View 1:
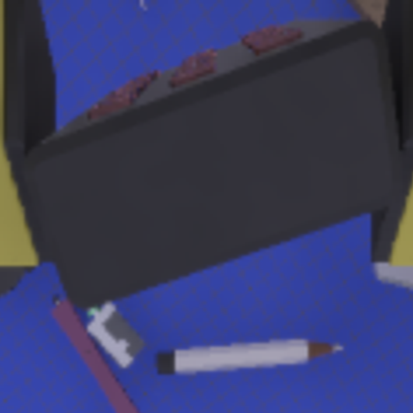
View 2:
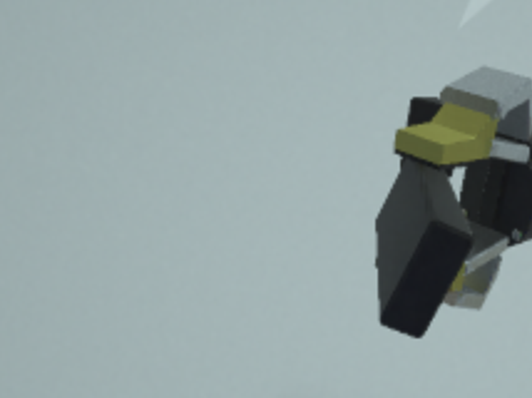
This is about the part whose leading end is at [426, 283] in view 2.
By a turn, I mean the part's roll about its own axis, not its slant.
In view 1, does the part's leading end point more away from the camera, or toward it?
Away
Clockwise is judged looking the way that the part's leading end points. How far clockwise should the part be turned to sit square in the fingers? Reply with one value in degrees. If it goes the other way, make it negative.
16
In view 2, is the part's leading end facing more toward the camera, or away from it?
Toward
